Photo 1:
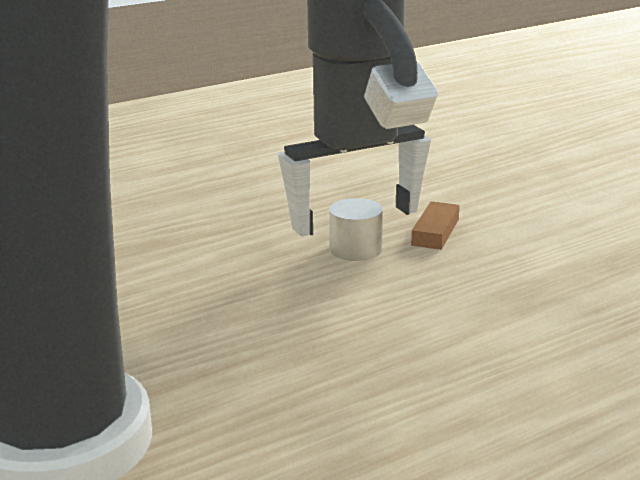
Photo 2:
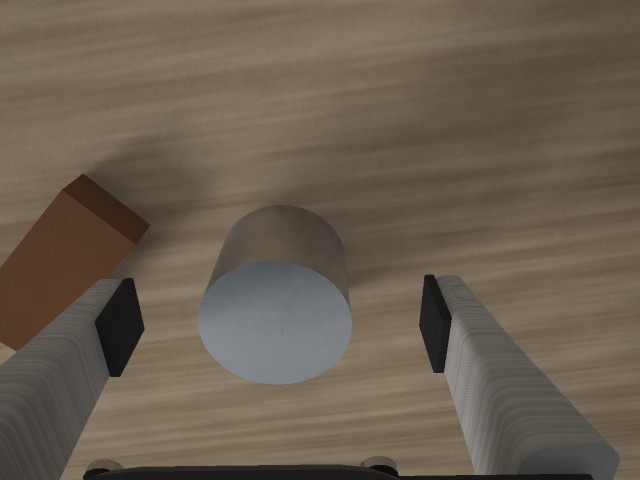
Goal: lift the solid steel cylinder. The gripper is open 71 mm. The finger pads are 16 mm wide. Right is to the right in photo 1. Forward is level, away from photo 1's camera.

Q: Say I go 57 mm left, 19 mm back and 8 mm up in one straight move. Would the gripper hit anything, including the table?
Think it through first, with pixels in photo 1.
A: Path of the gripper's tip: (355, 221) to (270, 222)
Height above the table: 22 mm to 30 mm
After 18 mm, a finger hits the solid steel cylinder at (378, 211).
Answer: Yes
